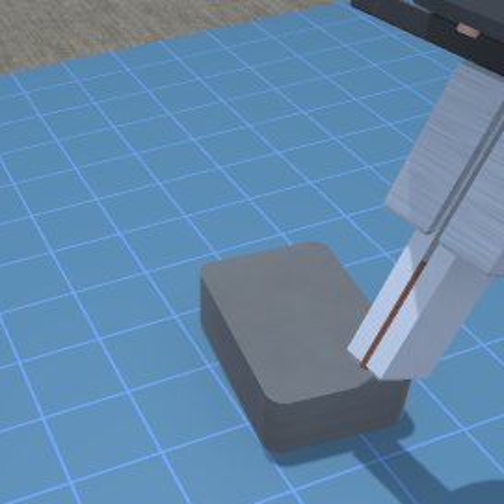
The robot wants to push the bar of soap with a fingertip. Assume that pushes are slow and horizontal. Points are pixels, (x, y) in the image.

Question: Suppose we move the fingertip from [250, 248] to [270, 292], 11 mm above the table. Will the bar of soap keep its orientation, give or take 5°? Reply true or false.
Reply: true
